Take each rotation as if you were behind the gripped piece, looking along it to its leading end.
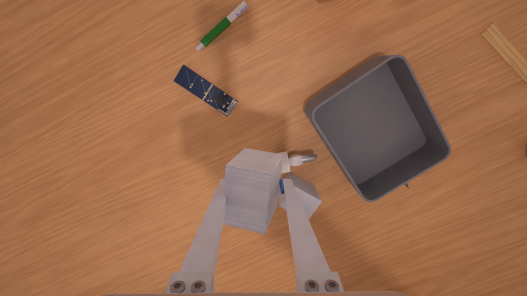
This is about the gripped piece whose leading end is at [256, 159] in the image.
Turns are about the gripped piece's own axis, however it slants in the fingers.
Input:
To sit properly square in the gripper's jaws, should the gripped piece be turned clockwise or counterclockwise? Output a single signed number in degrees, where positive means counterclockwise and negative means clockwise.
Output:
-16.2
